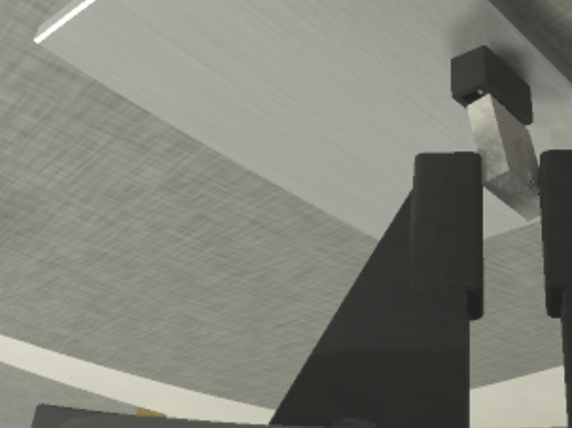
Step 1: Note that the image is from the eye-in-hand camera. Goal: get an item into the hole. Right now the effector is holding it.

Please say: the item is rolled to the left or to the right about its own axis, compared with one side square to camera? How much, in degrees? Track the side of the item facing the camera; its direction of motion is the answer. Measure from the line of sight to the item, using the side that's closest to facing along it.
22.4° left
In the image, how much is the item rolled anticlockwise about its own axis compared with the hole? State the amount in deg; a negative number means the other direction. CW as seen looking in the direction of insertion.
-1.2
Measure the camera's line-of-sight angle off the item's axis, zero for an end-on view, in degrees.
50.1
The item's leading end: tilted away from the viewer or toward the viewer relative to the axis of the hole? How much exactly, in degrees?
7.8° away
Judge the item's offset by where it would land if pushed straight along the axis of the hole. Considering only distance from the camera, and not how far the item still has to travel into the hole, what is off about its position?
It is too close to the camera
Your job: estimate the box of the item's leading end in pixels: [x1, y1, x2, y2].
[466, 92, 528, 141]
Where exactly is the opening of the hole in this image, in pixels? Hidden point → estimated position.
(493, 109)
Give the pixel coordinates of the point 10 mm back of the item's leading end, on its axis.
(510, 163)
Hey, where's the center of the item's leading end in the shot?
(498, 117)
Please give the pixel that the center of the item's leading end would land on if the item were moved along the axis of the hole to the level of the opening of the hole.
(497, 102)
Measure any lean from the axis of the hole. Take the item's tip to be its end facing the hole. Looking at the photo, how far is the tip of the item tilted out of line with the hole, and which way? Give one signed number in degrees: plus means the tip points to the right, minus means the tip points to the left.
-8.3°
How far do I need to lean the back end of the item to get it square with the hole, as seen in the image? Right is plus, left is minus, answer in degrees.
-8.3°
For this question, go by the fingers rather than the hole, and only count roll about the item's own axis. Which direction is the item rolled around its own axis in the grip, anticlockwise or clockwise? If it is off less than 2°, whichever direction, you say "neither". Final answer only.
Anticlockwise
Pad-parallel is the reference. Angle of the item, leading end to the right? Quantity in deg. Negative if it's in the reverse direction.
-10.4
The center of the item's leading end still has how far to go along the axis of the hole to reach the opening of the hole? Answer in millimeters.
3.1 mm
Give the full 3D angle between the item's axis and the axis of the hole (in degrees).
11.4
